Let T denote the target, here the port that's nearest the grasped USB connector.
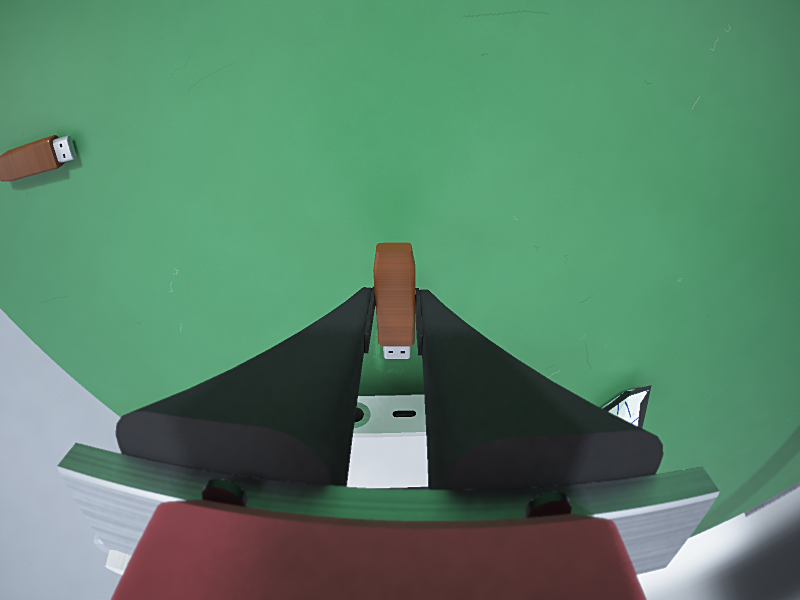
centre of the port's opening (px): [404, 413]
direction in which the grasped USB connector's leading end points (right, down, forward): [0.02, 0.77, 0.64]

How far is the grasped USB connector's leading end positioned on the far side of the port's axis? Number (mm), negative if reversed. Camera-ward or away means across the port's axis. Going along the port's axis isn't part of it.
-2.7

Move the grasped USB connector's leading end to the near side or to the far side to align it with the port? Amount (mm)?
far side, 2.7 mm
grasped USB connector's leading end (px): [397, 356]

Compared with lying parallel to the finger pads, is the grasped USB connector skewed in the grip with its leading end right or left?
right
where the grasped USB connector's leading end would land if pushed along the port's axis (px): [399, 419]

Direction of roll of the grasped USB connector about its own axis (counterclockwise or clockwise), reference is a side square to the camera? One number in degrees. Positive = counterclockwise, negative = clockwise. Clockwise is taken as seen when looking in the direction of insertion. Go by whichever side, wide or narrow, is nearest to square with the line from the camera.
-3
